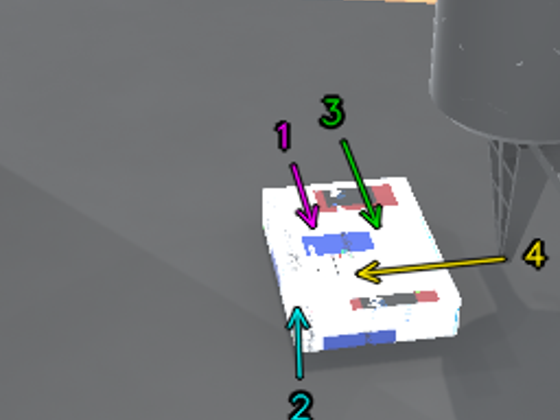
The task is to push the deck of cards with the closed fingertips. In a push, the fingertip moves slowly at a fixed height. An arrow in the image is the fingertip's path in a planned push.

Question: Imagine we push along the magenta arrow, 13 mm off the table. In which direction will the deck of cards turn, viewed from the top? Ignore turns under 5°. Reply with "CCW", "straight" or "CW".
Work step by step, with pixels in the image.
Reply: The push goes from (293, 165) to (312, 225).
In the image, it goes mostly down.
The center of mass is at (354, 258). Projected to the push's height, it's at (354, 250).
The push's line passes left of the center of mass.
Pushing down, left of the center of mass, turns it counterclockwise.
Answer: CCW
